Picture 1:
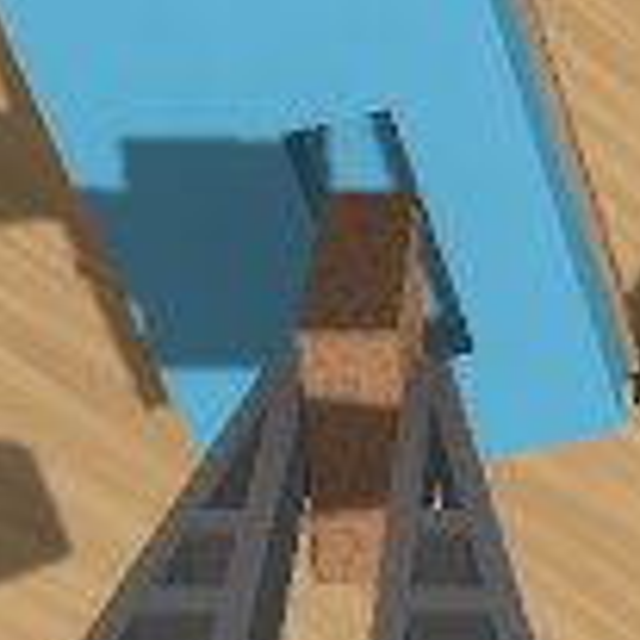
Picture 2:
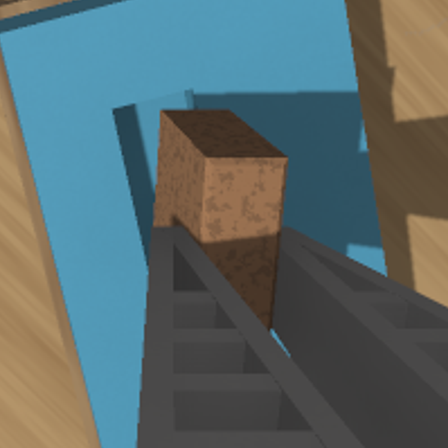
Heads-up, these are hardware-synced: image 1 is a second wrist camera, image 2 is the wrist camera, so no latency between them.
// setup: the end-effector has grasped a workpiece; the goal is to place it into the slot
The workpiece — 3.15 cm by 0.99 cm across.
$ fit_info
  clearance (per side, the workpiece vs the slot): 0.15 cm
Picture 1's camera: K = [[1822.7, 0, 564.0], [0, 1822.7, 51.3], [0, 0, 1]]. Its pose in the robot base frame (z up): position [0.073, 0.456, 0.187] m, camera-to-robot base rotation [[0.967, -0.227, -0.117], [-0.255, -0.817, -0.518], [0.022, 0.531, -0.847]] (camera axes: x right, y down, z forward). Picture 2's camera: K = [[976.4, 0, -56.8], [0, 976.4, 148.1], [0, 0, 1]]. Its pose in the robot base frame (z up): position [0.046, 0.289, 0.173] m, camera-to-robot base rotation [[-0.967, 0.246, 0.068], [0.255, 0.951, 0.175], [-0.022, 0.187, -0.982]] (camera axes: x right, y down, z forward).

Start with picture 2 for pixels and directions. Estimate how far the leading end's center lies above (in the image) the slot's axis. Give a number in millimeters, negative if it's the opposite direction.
+1.7
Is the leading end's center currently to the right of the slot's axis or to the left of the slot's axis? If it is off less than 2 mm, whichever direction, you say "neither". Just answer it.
neither
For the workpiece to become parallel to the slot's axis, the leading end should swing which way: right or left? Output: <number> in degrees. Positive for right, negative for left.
0
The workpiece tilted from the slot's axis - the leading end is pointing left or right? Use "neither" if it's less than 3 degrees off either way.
neither
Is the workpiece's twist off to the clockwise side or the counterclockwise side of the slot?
clockwise
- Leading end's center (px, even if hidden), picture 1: (378, 306)
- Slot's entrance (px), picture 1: (381, 246)
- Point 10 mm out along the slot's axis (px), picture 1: (373, 296)
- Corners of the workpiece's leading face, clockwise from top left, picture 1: (332, 191), (410, 191), (420, 413), (347, 413)
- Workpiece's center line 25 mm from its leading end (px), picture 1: (355, 452)
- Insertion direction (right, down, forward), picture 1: [0.00, -0.46, 0.89]
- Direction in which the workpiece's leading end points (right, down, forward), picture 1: [0.00, -0.46, 0.89]
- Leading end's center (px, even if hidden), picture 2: (186, 209)
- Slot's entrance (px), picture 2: (173, 200)
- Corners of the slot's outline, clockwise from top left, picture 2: (111, 109), (192, 88), (232, 286), (155, 305)
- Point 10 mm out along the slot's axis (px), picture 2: (188, 221)
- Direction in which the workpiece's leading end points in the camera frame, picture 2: [0.00, -0.27, 0.96]
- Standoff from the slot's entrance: 9.5 mm
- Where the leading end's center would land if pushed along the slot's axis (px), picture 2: (172, 190)
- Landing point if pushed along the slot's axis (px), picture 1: (385, 258)
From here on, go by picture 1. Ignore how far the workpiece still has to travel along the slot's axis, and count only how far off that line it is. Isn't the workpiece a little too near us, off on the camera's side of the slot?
No
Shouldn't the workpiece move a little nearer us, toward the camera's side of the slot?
Yes
